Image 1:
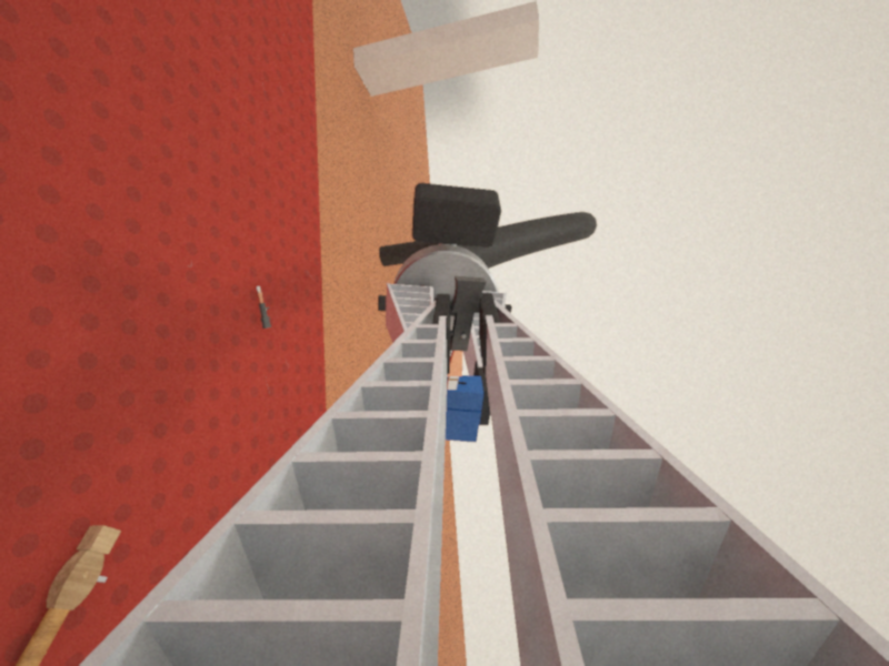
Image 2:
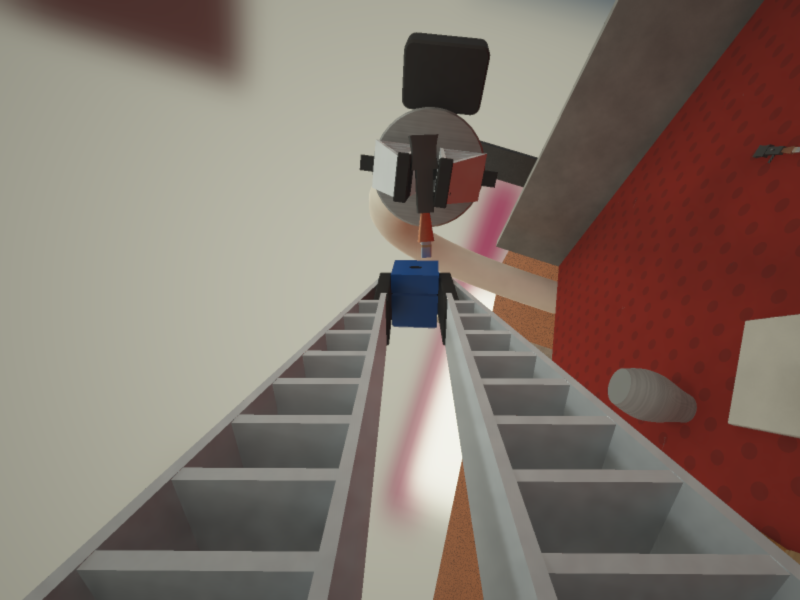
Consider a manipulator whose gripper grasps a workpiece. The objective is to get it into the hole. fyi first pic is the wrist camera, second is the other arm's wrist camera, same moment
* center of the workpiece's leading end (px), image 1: (451, 388)
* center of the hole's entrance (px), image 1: (460, 382)
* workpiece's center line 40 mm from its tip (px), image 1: (467, 294)
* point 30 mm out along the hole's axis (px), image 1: (468, 314)
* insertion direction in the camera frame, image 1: [-0.10, 0.94, 0.34]
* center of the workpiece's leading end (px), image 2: (426, 257)
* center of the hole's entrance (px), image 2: (415, 267)
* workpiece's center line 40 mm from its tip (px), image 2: (423, 151)
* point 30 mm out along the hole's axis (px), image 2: (416, 188)
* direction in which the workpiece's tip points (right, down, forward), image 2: [0.05, 0.93, 0.36]
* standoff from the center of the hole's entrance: 1.3 mm
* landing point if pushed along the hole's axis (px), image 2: (426, 260)
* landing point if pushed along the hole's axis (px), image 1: (450, 391)
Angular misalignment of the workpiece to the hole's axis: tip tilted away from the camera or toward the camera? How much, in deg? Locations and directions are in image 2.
toward, 6 degrees
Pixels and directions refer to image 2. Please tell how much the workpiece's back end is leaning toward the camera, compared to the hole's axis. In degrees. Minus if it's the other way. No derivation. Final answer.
-6
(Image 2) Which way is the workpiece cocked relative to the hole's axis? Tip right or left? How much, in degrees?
right, 3 degrees
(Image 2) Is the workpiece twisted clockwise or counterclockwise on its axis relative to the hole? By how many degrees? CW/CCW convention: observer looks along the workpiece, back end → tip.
Unclear from this view: probably between 25 degrees clockwise and 19 degrees counterclockwise. I'd look again from closer, or from another side.
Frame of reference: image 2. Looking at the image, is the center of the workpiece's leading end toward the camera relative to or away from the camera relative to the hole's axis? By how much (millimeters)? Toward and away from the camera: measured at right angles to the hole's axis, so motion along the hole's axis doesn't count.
away, 7.8 mm
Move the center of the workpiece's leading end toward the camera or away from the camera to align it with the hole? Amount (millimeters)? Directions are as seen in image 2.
toward, 7.8 mm
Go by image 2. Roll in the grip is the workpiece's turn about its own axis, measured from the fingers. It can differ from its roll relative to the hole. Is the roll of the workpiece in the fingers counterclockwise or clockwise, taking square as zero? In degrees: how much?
Unclear from this view: probably between 6 degrees counterclockwise and 50 degrees counterclockwise. I'd look again from closer, or from another side.
